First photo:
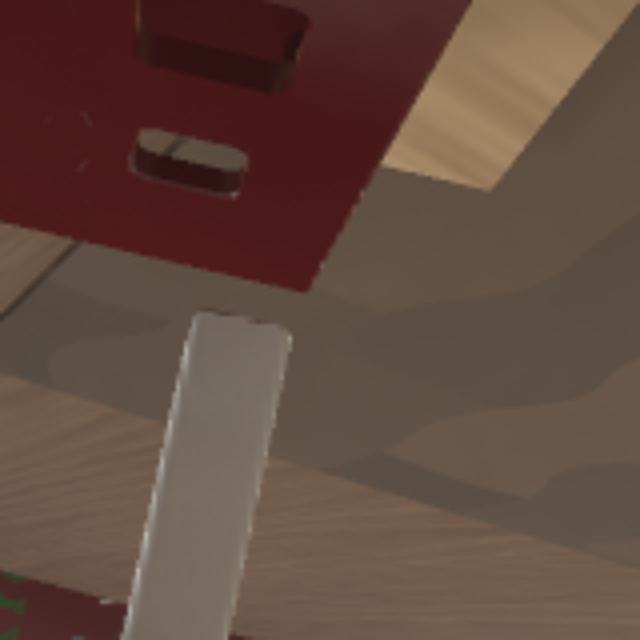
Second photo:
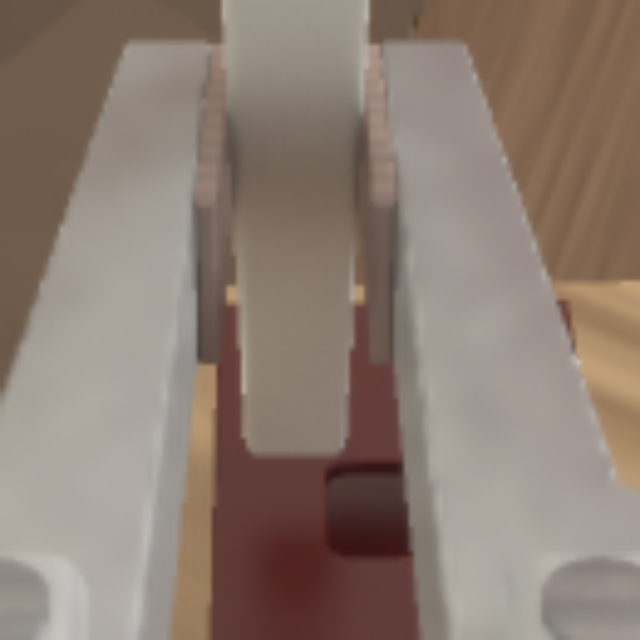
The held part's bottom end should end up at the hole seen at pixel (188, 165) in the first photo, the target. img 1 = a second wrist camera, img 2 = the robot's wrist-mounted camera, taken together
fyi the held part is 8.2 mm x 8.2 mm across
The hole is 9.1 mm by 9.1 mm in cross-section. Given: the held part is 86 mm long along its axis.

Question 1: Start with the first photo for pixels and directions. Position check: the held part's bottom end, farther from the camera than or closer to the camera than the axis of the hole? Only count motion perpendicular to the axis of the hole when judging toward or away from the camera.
farther
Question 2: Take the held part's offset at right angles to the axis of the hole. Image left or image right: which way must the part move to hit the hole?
Image left
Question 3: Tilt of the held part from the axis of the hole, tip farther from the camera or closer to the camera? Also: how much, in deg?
farther, 8°
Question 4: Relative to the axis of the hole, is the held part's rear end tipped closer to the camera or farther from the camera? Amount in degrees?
closer, 8°
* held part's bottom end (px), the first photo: (238, 337)
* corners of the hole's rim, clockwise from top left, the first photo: (138, 127), (251, 153), (235, 200), (131, 175)
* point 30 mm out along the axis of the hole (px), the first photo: (107, 533)
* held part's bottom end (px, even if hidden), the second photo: (295, 411)
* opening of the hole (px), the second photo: (378, 508)
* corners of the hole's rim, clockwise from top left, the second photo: (324, 462), (427, 461), (434, 555), (327, 556)
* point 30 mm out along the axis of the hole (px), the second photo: (391, 289)
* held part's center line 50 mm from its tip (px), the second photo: (295, 35)
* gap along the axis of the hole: 0.012 m
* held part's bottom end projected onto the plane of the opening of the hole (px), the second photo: (295, 489)
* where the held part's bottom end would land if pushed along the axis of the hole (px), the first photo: (270, 194)
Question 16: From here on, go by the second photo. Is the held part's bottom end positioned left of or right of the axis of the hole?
left
